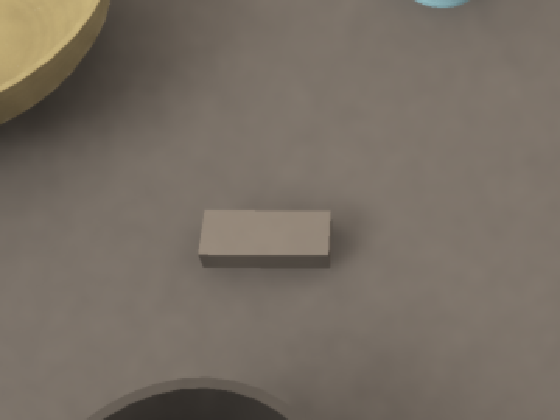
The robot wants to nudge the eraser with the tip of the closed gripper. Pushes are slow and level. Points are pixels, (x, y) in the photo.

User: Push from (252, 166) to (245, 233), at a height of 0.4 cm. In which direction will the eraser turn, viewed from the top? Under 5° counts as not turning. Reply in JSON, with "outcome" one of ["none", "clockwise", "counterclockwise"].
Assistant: {"outcome": "counterclockwise"}
